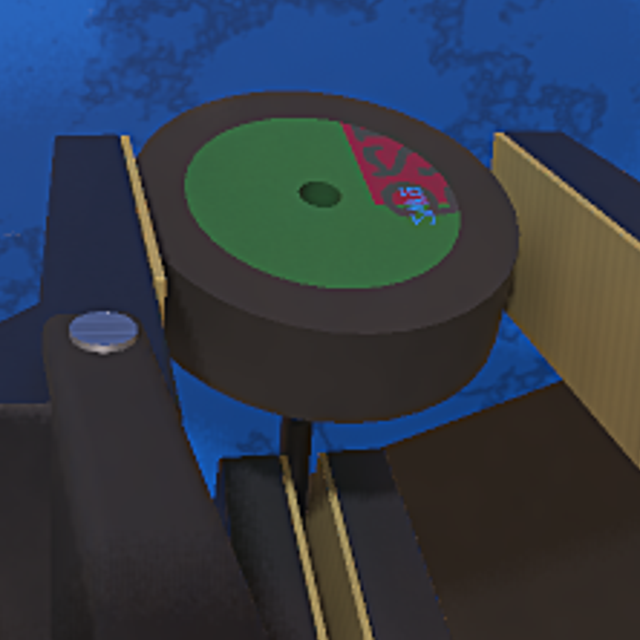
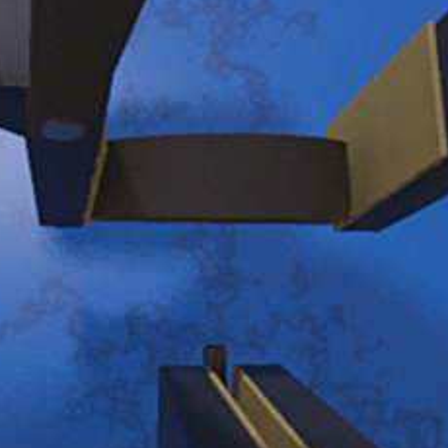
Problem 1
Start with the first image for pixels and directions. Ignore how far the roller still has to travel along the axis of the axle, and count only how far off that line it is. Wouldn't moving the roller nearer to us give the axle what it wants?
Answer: No
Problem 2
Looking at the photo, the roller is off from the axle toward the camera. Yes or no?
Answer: Yes
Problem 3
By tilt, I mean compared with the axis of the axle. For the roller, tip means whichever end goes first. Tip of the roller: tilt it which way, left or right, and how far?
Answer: 3° to the right
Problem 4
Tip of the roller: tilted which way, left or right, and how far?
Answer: 3° to the left
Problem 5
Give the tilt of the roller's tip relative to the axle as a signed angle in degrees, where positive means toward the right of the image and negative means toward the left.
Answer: -3°
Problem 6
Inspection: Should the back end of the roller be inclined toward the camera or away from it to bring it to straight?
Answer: The back end should be inclined 6° away from the camera.
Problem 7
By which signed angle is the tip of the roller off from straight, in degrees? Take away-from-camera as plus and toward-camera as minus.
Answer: +6°
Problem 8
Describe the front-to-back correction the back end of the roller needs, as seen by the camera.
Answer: Leaning away from the camera
